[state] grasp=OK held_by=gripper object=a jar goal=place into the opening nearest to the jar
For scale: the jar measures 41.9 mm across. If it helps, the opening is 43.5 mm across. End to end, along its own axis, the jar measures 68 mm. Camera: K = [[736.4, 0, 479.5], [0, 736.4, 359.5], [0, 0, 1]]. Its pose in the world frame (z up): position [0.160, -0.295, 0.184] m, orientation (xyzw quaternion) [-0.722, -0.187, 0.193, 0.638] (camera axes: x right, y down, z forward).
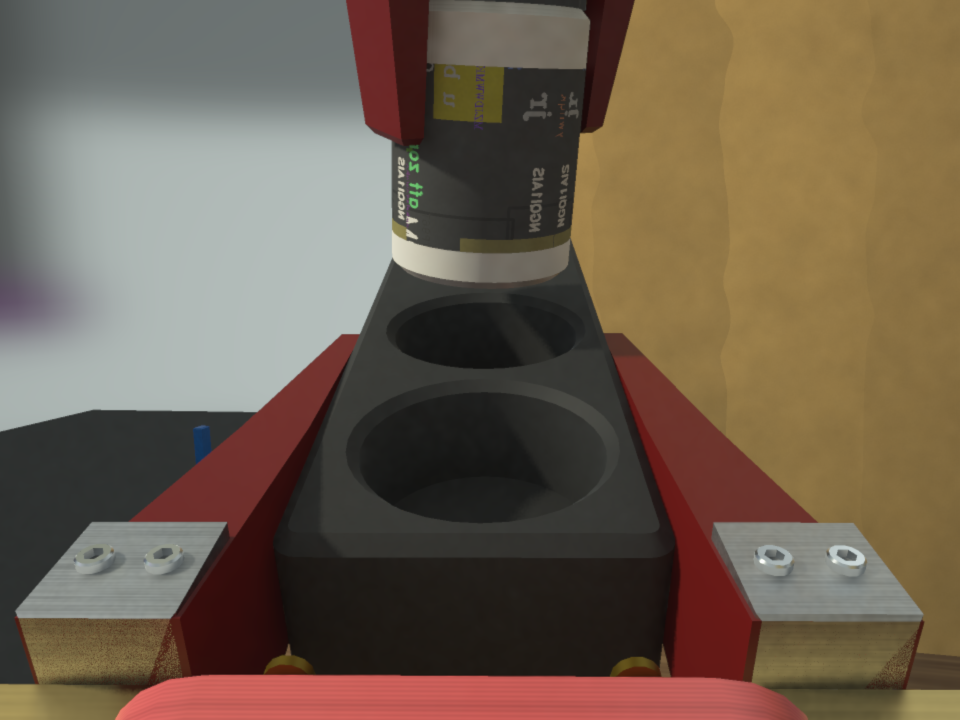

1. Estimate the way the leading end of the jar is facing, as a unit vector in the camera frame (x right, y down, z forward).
[-0.04, 0.92, 0.39]

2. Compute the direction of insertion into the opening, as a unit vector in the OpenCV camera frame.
[0.01, 0.91, 0.42]

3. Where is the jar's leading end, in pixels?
(480, 264)

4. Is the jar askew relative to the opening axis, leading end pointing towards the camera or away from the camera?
Towards

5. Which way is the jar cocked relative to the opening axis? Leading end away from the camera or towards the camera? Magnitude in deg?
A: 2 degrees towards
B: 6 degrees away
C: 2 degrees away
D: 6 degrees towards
A

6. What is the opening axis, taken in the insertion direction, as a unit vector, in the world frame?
[-0.19, 0.26, -0.95]

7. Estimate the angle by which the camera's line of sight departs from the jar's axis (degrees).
74 degrees

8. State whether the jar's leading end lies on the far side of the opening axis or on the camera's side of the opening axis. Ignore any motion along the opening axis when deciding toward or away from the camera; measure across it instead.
Far side

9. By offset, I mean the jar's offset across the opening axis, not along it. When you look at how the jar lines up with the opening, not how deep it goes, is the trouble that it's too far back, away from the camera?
Yes

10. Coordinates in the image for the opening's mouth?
(485, 326)

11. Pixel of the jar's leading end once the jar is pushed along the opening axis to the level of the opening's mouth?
(480, 315)

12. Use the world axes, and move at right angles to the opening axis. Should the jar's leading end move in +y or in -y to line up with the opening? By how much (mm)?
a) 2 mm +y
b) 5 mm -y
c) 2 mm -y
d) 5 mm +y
b

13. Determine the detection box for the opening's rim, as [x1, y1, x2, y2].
[394, 295, 576, 364]

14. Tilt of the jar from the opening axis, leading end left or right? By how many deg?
Left, 3 degrees

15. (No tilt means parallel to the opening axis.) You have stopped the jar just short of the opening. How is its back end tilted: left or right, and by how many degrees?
Right, 3°

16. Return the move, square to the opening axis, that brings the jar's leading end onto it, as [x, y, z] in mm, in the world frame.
[4.2, -4.9, -2.2]

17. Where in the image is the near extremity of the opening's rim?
(486, 364)

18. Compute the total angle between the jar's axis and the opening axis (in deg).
3 degrees
